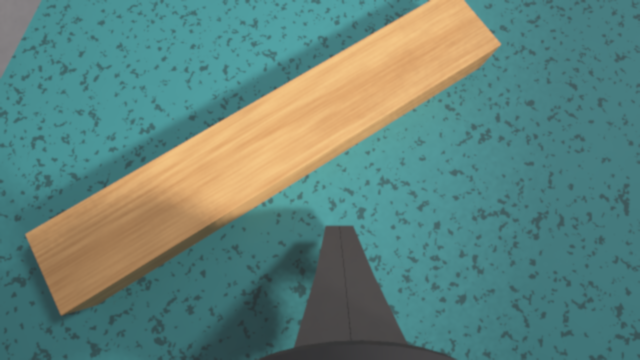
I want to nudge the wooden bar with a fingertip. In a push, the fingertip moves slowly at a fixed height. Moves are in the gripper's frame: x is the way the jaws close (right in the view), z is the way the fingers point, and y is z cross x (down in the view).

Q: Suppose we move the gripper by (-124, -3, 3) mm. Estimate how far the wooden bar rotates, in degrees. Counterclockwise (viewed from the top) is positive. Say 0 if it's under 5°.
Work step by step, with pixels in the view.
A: The push goes from (338, 233) to (97, 223).
In the view, it goes mostly left.
The center of mass is at (281, 140).
The push's line passes below the center of mass.
Pushing left, below the center of mass, turns it clockwise.
Answer: -13

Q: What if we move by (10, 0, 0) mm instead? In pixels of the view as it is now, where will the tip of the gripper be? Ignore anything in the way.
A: (358, 233)
